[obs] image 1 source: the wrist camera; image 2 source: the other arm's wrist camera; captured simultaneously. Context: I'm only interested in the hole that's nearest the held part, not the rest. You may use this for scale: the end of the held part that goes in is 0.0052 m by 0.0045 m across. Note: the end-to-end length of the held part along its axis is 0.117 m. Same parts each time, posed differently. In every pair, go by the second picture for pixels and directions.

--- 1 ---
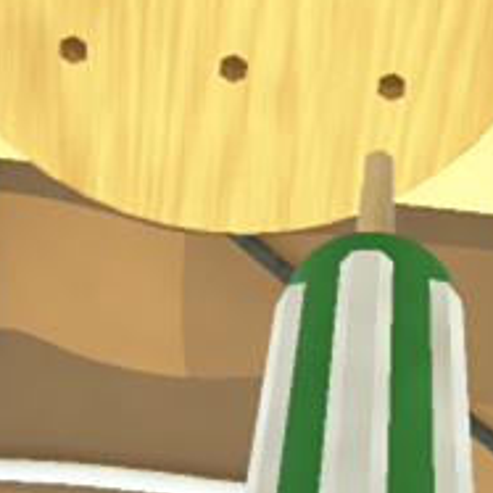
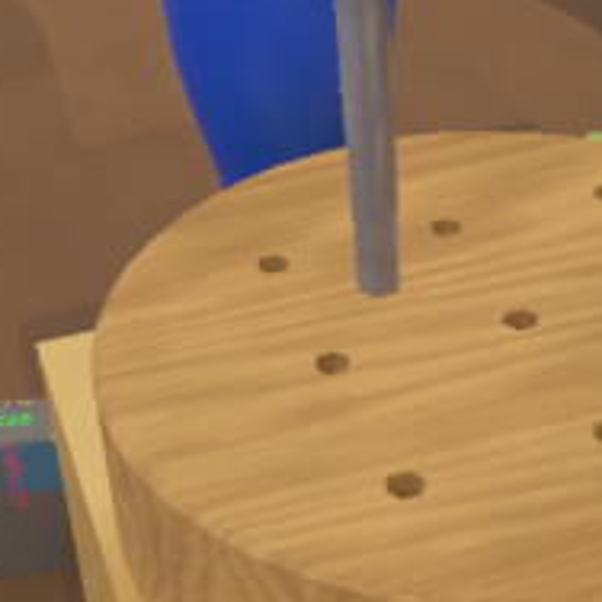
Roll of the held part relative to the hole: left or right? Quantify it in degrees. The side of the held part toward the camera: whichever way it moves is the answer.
Right, 2°

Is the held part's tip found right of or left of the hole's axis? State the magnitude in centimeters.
Left, 0.28 cm

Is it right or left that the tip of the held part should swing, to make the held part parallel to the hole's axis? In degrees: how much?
Left, 2°

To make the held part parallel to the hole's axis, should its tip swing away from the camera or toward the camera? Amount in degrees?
0°

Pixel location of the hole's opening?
(405, 485)

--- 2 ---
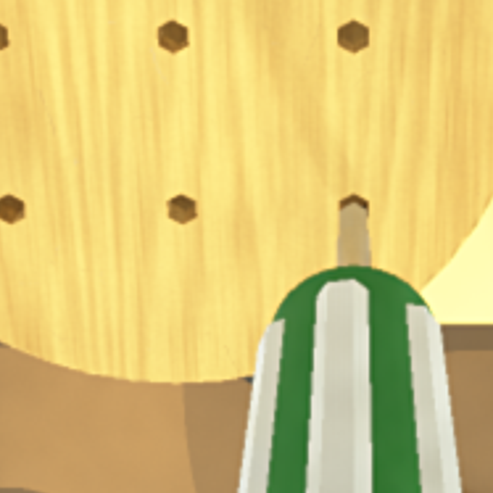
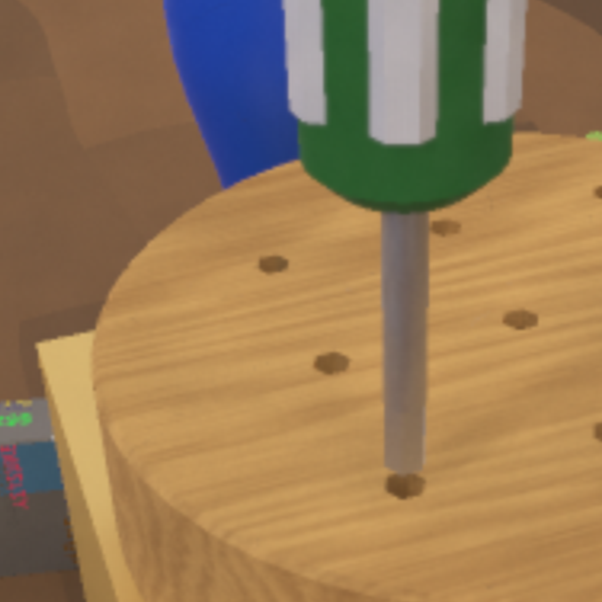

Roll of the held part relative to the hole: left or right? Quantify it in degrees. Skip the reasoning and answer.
0°

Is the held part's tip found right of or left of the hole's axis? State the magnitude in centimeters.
0.00 cm

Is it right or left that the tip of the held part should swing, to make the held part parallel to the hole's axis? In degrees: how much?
0°

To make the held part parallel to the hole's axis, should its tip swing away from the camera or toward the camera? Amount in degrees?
0°

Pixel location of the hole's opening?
(405, 485)

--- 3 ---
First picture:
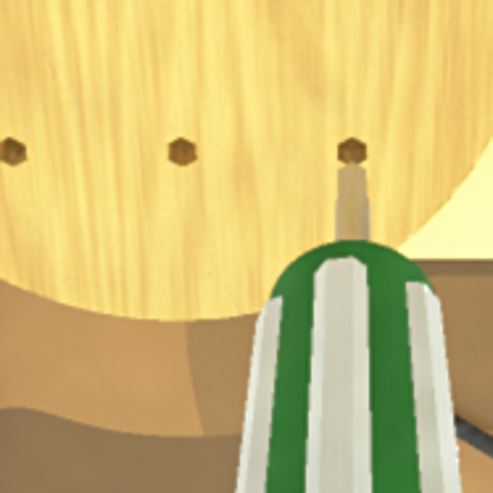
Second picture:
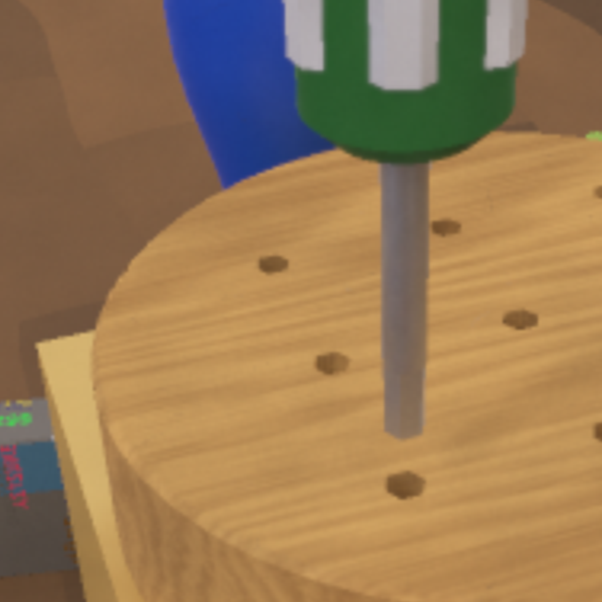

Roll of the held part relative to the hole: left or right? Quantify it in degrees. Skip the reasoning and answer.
0°

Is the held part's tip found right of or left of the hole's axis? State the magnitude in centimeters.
Left, 0.01 cm

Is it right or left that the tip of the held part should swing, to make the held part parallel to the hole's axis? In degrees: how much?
0°

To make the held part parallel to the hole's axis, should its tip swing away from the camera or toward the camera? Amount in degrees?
0°

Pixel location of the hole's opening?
(405, 485)

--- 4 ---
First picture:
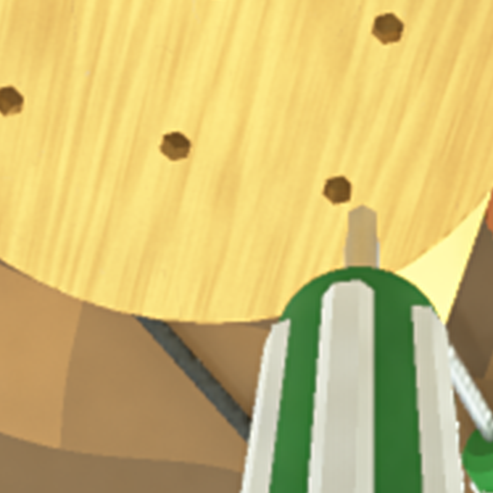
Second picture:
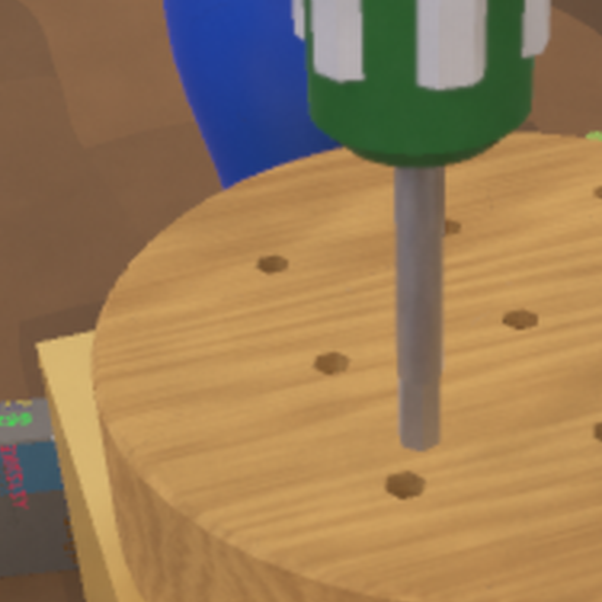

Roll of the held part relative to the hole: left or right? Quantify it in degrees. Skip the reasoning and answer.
Right, 16°

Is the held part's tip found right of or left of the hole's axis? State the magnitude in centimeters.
Right, 0.17 cm

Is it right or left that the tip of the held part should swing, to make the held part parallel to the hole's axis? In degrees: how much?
0°

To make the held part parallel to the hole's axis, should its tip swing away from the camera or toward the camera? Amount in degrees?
Away, 1°

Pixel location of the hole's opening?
(405, 485)

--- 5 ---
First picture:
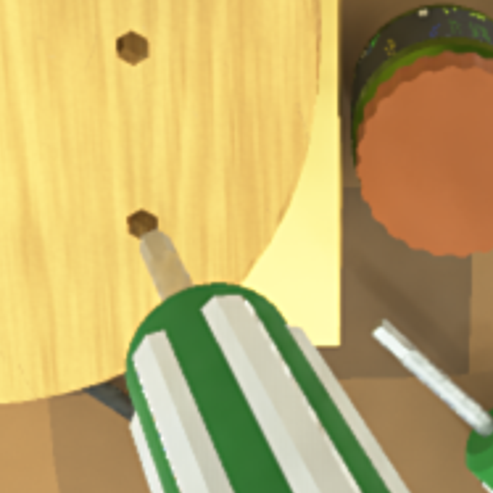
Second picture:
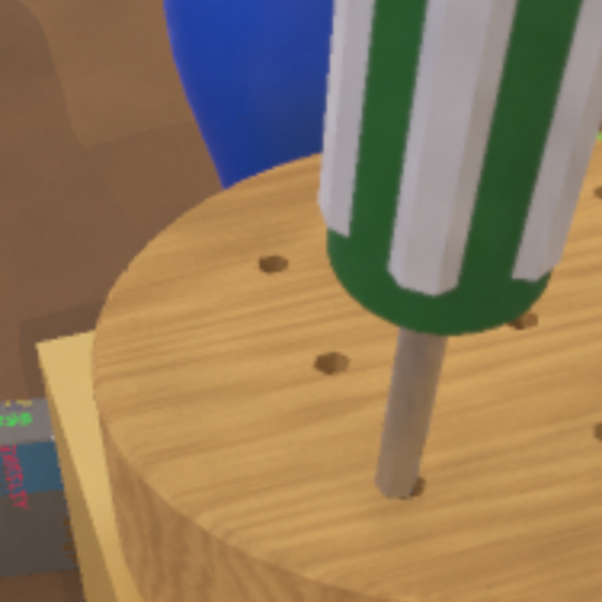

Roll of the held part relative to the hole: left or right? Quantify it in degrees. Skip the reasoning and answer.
Left, 12°

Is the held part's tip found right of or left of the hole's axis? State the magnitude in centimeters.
Left, 0.12 cm

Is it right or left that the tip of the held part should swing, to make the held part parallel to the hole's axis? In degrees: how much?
Right, 6°

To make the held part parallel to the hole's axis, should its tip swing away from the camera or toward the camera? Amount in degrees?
Toward, 16°

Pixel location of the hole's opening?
(405, 485)
